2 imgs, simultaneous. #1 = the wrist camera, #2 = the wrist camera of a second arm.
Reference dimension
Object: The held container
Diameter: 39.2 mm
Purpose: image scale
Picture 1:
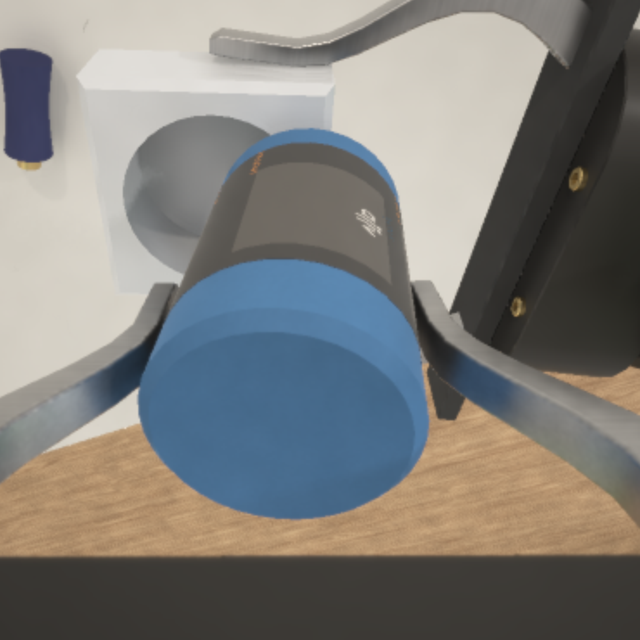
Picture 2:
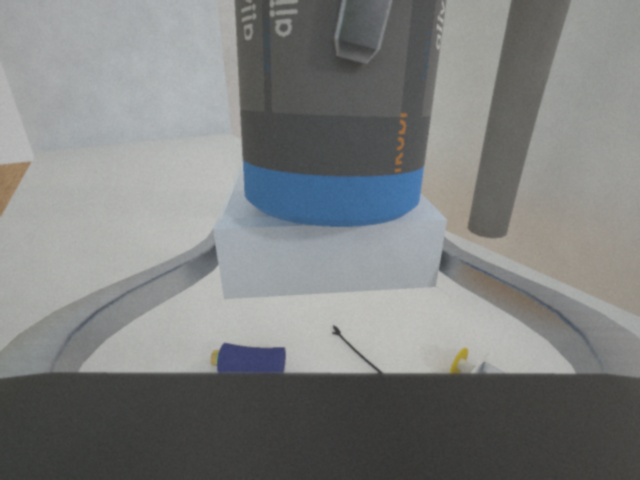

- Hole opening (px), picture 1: (216, 206)
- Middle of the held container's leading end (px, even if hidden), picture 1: (308, 213)
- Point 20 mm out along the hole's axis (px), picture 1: (207, 255)
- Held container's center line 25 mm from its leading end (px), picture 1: (300, 274)
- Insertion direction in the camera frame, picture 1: [0.01, -0.62, 0.78]
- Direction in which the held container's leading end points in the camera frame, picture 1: [0.09, -0.59, 0.81]
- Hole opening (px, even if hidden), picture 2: (322, 183)
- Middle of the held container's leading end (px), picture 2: (331, 200)
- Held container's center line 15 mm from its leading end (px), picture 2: (334, 133)
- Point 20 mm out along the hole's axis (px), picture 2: (322, 109)
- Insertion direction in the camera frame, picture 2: [0.00, 0.90, 0.44]
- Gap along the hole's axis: 2.4 mm
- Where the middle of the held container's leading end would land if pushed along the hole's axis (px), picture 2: (331, 210)
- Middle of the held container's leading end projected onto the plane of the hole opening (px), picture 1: (308, 208)
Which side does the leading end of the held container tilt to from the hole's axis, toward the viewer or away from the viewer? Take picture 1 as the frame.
Away
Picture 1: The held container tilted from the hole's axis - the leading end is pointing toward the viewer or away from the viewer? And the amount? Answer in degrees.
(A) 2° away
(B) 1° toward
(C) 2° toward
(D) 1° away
A
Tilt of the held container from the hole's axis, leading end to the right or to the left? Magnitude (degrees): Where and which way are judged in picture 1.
5° right
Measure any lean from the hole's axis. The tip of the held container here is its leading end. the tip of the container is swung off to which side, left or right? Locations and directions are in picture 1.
right
